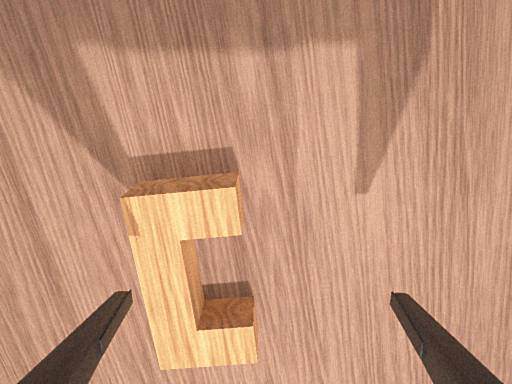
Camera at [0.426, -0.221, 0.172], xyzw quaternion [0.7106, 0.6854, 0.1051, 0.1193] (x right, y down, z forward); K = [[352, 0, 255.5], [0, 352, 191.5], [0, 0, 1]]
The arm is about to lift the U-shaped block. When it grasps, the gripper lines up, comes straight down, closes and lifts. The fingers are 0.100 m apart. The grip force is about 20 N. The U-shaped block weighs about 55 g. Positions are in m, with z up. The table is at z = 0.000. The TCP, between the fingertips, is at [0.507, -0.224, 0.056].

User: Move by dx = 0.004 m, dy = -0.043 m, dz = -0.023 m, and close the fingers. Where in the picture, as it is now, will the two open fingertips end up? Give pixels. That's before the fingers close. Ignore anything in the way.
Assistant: [57, 275] and [275, 277]

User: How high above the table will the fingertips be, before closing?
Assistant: 0.032 m

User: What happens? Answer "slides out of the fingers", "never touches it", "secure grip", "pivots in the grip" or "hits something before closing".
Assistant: never touches it

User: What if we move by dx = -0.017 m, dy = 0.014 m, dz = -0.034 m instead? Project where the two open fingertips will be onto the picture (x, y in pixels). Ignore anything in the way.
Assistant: [182, 221] and [398, 222]

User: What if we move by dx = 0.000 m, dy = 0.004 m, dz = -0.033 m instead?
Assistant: [165, 254] and [374, 255]

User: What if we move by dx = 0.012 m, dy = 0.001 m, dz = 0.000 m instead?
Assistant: [140, 321] and [391, 323]

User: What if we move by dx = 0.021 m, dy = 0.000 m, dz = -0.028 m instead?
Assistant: [158, 299] and [366, 300]

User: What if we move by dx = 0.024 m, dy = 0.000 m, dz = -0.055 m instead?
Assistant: [172, 274] and [352, 275]

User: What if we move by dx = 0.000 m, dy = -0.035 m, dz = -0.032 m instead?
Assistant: [82, 258] and [292, 259]
